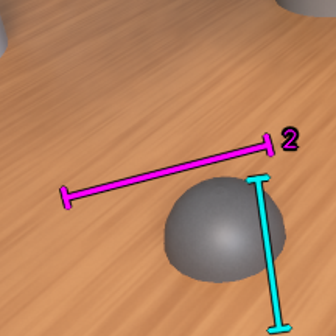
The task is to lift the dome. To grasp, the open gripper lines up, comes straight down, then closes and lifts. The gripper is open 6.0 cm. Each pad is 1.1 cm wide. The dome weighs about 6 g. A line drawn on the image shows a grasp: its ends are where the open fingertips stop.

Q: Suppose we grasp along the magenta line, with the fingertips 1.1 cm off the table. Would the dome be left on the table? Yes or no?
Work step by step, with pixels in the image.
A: Open fingertips: [65, 197] and [268, 145]
Way in: clear.
Between the pads: nothing. They close 0.4 cm to the side of it.
Answer: Yes
